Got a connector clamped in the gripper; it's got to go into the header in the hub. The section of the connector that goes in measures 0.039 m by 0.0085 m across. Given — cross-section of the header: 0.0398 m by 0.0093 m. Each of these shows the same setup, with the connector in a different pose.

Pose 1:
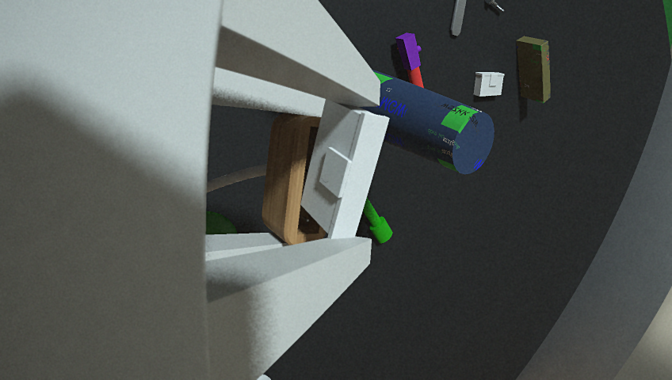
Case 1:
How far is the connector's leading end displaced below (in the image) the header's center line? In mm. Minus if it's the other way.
-10.4

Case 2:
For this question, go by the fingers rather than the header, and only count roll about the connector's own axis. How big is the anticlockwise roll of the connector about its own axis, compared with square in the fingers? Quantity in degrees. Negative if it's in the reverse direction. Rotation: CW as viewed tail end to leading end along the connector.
0
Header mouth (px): x=314, y=182
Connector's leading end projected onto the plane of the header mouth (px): x=317, y=152
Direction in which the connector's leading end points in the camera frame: [-0.48, -0.41, 0.77]

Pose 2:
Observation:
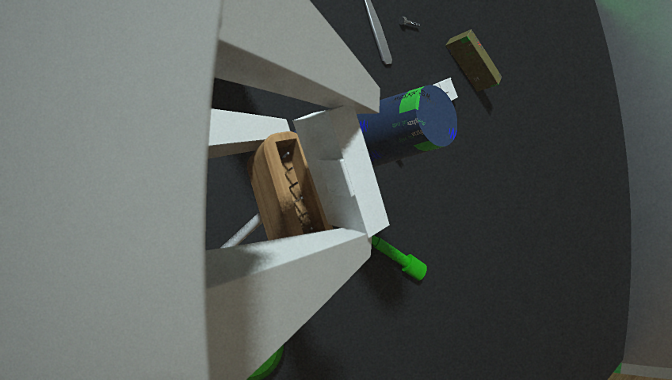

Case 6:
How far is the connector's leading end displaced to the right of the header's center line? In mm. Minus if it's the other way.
1.9

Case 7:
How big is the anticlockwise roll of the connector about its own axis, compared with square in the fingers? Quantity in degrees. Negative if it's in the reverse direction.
25

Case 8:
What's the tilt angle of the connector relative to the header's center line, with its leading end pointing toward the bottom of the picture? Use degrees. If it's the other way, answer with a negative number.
-18
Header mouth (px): x=301, y=189
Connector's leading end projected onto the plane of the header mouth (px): x=306, y=178
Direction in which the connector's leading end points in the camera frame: [-0.54, -0.07, 0.84]

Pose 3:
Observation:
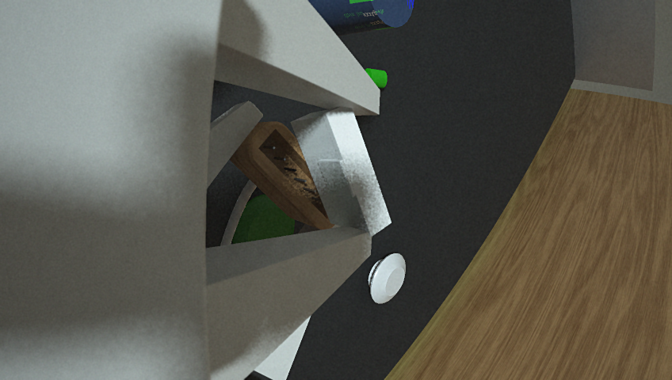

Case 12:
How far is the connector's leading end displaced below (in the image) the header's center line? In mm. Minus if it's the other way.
-3.5

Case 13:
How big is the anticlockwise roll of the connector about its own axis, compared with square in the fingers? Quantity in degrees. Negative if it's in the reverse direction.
28

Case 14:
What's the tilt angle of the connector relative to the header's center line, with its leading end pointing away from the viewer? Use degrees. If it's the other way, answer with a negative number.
4
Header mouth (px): x=302, y=176
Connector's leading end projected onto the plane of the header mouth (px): x=309, y=167
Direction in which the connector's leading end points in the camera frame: [-0.54, -0.07, 0.84]

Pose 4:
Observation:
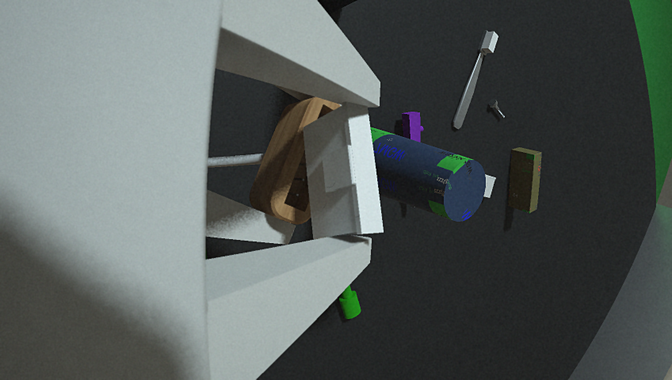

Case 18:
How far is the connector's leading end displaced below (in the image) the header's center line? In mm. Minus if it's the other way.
8.8

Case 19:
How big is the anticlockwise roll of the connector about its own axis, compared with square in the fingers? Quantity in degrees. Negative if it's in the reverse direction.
-1

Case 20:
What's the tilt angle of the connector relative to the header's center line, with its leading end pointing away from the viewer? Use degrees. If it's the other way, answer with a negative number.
-7
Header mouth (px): x=314, y=157
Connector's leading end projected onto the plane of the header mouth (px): x=306, y=181
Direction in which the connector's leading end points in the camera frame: [-0.63, 0.19, 0.75]

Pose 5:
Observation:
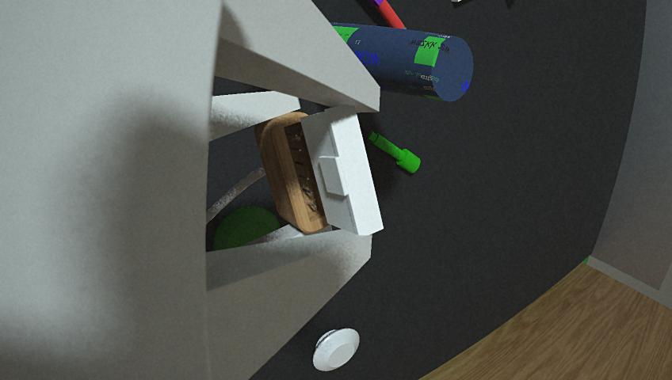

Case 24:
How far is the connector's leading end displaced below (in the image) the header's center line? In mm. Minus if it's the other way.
-3.5

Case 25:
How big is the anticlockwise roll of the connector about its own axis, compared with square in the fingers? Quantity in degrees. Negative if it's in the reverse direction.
20

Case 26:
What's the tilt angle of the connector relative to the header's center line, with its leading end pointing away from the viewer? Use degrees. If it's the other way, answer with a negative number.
6
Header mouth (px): x=307, y=172
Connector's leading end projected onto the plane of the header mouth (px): x=307, y=162
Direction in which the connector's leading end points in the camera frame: [-0.43, -0.09, 0.90]

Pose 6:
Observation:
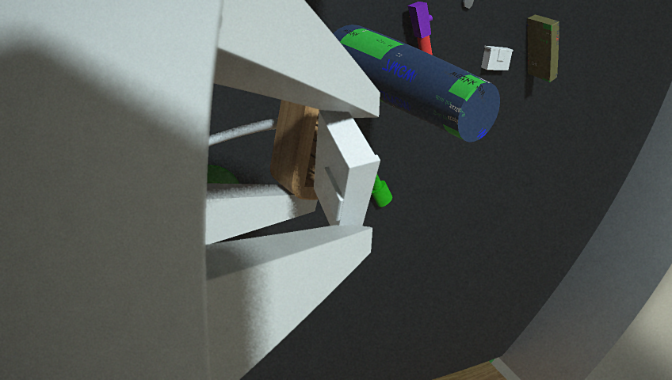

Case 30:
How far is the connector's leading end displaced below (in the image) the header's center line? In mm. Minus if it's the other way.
4.0

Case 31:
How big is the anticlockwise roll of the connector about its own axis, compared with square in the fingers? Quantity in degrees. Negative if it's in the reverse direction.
24

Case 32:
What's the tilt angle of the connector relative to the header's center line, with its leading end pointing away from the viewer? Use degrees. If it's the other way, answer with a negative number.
-12
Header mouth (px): x=324, y=136
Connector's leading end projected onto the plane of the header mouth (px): x=309, y=141
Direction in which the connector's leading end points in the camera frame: [-0.37, -0.77, 0.52]
